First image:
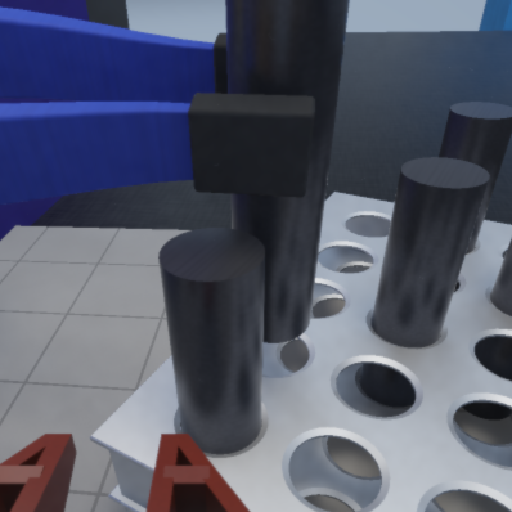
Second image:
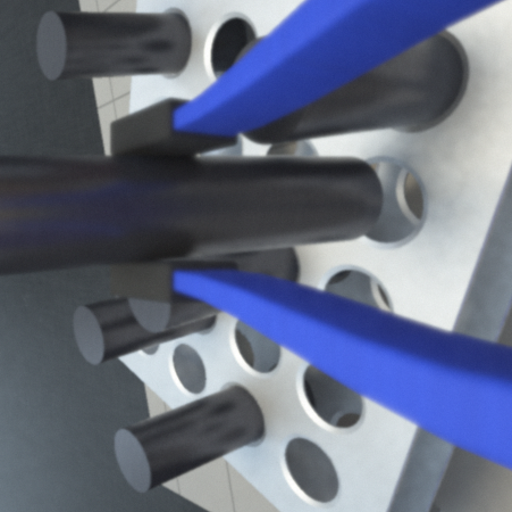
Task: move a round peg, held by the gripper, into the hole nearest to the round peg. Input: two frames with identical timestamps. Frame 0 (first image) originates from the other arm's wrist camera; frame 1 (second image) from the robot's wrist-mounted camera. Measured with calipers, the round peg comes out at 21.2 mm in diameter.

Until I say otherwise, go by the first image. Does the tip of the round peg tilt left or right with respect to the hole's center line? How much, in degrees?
0°
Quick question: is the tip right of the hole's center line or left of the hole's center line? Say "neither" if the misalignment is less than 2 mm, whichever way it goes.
neither
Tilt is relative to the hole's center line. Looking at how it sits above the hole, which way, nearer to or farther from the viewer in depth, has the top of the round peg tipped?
Toward the viewer
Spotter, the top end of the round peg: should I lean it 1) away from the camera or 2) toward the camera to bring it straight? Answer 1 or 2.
1
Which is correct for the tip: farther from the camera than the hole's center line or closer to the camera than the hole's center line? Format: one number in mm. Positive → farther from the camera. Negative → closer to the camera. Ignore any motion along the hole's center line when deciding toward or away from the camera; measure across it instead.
-3.3
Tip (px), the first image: [272, 315]
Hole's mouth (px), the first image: [274, 349]
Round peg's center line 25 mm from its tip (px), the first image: [275, 241]
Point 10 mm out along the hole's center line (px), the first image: [275, 323]
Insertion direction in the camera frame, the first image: [0.04, 0.79, 0.62]
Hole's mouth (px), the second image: [380, 203]
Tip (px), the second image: [343, 198]
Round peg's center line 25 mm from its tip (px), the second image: [269, 202]
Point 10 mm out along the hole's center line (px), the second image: [356, 209]
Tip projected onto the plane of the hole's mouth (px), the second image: [381, 190]
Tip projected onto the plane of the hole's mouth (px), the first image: [270, 356]
